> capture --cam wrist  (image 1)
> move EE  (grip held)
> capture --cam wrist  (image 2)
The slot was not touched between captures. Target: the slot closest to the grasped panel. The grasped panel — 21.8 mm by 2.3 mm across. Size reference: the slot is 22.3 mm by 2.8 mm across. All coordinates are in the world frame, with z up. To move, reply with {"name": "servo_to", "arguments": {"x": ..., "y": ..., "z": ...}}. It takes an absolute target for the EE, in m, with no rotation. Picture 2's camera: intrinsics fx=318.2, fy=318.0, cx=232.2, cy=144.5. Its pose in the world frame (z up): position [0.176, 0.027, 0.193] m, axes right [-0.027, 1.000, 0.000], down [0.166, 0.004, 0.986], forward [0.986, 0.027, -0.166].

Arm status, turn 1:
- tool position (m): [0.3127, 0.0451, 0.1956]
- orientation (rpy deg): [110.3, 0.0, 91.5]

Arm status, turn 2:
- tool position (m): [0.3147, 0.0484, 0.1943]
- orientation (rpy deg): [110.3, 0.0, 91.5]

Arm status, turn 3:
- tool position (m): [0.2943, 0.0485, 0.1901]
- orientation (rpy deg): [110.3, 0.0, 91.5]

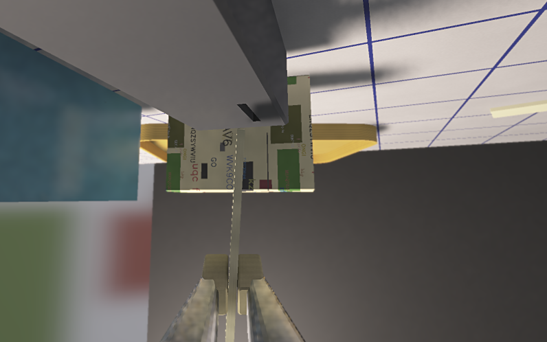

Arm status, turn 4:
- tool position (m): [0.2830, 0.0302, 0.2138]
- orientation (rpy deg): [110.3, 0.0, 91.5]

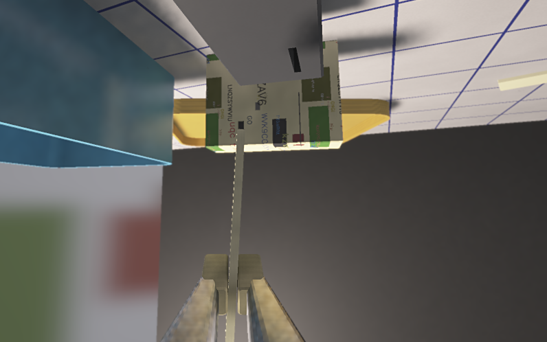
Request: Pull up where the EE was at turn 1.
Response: [0.3127, 0.0451, 0.1956]
